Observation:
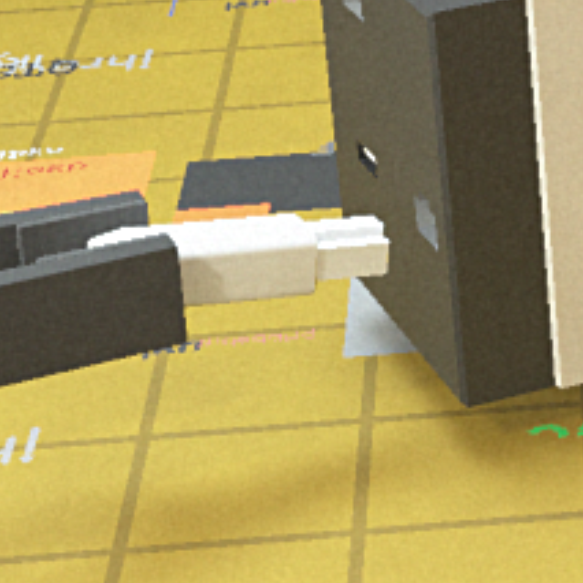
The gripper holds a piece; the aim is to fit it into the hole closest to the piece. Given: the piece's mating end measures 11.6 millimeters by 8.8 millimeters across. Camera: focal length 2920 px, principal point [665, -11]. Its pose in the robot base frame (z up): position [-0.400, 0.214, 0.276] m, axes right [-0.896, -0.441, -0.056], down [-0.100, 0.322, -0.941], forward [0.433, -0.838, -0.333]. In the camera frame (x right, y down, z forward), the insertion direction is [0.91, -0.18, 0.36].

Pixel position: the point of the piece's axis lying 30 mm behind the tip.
[230, 261]

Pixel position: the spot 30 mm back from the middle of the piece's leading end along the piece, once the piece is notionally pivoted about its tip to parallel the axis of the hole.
[227, 281]

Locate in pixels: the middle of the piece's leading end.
[377, 247]

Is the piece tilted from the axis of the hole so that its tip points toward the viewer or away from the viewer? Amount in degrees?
away, 8.0°

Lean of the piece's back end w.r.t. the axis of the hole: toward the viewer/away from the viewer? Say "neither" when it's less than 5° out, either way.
toward

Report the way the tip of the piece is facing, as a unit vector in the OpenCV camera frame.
[0.88, -0.04, 0.48]

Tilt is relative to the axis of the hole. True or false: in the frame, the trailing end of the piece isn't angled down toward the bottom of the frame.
True

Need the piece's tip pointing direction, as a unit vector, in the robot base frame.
[-0.58, -0.80, -0.17]

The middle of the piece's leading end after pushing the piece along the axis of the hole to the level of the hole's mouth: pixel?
[424, 236]

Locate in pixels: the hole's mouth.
[426, 222]

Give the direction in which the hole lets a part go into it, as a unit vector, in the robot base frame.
[-0.64, -0.76, 0.00]

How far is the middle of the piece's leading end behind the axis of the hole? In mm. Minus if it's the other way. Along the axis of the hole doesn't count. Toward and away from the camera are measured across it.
+3

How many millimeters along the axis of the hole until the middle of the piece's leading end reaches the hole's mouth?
10 mm

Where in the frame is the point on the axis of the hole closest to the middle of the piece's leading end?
[378, 233]

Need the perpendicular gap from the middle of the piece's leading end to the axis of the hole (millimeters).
4 mm
